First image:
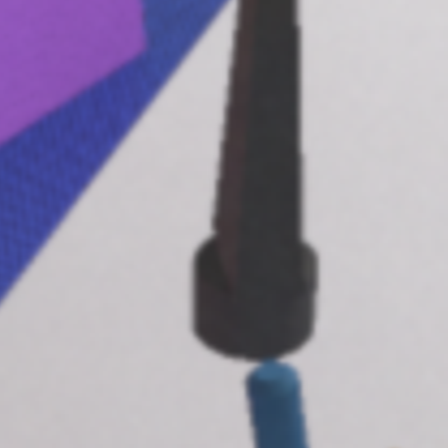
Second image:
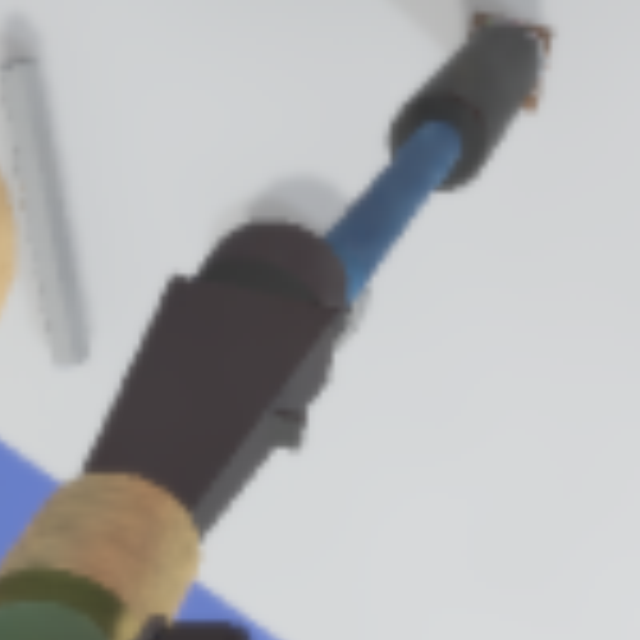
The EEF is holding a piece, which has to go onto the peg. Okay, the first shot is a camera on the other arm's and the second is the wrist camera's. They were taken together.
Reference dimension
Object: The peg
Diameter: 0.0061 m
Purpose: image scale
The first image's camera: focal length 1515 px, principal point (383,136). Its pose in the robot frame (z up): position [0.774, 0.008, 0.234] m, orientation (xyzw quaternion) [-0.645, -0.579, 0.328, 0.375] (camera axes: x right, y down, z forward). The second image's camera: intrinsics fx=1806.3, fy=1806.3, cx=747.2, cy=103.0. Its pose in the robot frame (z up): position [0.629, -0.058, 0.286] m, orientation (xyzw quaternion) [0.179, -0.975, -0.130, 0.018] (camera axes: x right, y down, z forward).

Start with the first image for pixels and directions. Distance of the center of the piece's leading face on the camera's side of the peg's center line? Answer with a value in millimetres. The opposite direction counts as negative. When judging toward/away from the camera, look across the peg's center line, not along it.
3
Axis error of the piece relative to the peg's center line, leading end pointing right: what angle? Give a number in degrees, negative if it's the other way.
-9
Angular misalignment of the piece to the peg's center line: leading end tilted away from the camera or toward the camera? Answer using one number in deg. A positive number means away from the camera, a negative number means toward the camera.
-1
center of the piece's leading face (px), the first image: (253,326)
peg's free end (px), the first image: (270,370)
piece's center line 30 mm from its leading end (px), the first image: (265,66)
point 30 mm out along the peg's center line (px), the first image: (236,134)
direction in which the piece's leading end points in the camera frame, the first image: [-0.08, 0.88, 0.48]
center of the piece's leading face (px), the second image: (277,285)
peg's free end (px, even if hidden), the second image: (328,280)
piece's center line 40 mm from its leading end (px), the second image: (118,543)
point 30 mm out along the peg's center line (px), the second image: (240,390)
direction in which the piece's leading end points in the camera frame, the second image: [0.02, -0.33, 0.94]
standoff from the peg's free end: 9 mm
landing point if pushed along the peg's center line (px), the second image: (300,259)
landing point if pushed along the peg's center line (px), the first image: (262,389)
